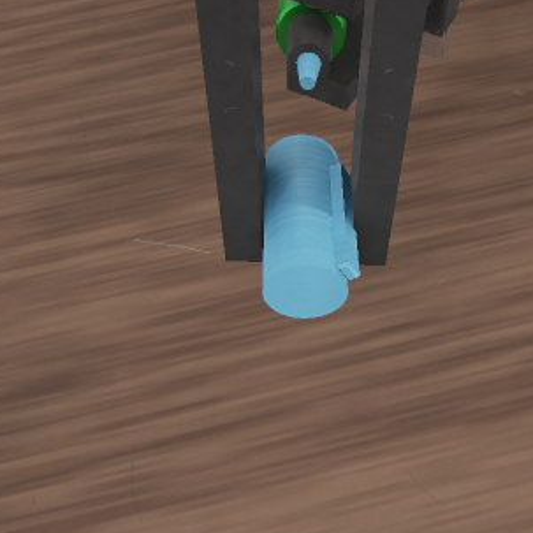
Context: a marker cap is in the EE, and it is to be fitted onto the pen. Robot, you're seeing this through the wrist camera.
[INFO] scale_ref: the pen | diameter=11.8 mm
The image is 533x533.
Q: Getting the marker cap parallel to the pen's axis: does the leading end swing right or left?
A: right
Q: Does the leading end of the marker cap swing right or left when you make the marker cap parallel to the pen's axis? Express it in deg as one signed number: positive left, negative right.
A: -4
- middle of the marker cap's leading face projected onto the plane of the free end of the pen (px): (307,77)
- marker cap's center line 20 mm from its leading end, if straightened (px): (296,233)
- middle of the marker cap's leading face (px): (301,163)
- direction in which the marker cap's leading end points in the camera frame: [-0.05, -0.84, 0.53]
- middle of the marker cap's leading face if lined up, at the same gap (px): (301,169)
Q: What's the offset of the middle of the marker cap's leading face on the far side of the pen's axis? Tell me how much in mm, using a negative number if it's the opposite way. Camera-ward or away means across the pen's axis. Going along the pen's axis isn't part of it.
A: -1.5
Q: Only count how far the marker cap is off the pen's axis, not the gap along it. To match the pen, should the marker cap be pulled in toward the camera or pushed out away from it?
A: Pushed out
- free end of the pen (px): (307,83)
